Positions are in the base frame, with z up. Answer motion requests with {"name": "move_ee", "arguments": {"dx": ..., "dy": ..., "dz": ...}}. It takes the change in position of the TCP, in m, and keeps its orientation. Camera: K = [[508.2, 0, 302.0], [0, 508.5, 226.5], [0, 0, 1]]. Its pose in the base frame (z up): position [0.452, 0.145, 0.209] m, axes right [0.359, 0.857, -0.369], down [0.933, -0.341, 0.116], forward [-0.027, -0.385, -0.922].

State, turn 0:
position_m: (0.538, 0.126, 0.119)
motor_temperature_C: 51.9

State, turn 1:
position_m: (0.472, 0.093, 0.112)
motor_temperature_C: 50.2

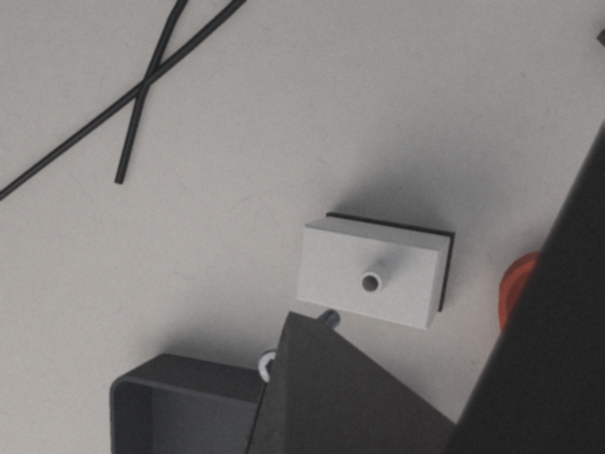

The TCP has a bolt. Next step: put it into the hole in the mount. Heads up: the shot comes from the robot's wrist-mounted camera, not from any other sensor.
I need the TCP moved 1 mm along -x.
{"name": "move_ee", "arguments": {"dx": -0.001, "dy": 0.000, "dz": 0.000}}

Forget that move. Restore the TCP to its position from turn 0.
{"name": "move_ee", "arguments": {"dx": 0.066, "dy": 0.033, "dz": 0.007}}
